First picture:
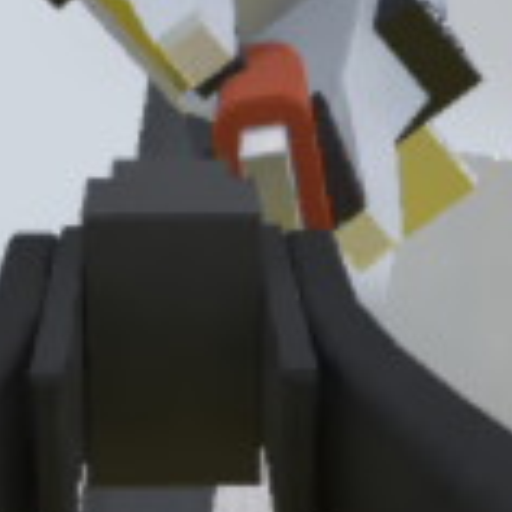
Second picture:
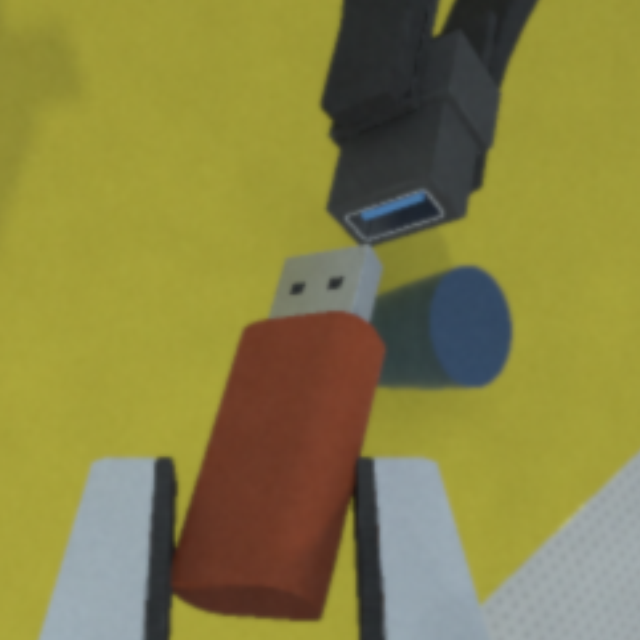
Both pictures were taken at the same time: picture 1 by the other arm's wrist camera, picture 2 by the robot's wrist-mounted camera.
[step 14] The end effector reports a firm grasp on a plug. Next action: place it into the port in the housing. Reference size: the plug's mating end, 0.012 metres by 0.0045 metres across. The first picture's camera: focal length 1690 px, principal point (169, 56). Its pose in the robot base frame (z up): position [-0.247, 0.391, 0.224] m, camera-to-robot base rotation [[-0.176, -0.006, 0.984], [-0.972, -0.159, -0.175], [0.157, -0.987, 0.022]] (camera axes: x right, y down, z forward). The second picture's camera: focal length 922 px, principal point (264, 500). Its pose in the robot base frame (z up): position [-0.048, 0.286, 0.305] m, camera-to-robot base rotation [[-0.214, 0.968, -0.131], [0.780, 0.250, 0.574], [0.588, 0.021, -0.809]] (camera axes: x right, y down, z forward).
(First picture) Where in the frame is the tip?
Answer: (274, 215)
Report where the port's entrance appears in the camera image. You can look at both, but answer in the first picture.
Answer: (171, 256)
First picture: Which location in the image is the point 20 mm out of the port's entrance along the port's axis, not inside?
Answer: (171, 197)
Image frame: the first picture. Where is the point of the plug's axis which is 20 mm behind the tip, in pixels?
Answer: (271, 165)
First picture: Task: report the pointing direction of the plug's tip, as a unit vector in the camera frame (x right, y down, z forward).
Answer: [-0.05, 0.17, -0.98]
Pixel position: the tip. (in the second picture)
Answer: (333, 261)
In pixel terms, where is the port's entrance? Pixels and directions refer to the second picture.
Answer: (393, 215)
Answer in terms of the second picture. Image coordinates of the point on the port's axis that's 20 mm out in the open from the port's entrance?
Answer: (369, 337)
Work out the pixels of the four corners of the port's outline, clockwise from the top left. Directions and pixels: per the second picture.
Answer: (346, 217), (424, 190), (443, 214), (366, 239)
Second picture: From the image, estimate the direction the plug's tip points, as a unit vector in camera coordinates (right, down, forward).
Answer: [0.24, -0.89, 0.39]
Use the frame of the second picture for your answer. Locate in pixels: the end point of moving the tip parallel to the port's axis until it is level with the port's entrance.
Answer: (353, 172)
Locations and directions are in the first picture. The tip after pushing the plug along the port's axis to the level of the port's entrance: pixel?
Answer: (284, 259)
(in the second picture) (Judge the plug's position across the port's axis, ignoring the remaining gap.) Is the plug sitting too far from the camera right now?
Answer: No
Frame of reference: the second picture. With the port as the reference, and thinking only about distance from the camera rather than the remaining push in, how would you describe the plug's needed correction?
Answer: Further from the camera
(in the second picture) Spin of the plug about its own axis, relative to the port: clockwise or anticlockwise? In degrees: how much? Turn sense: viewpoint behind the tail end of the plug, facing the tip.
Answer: 10 degrees clockwise
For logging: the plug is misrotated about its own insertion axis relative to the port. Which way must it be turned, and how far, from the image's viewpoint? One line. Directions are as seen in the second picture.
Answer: counterclockwise 10 degrees
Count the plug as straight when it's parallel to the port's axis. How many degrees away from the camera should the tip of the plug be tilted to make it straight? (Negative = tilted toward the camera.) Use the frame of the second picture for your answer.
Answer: -2°
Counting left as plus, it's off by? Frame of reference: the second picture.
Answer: 7 mm
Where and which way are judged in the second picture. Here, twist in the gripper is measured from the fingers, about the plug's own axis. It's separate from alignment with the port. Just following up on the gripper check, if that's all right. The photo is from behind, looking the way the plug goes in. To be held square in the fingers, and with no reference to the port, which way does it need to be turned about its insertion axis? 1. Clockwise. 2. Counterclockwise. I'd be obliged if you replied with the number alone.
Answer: 1
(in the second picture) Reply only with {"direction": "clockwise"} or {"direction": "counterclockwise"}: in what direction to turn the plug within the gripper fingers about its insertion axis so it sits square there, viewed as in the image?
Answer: {"direction": "clockwise"}
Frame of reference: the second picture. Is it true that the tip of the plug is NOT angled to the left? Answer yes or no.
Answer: yes
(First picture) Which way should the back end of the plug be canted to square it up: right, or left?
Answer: It should be canted left.
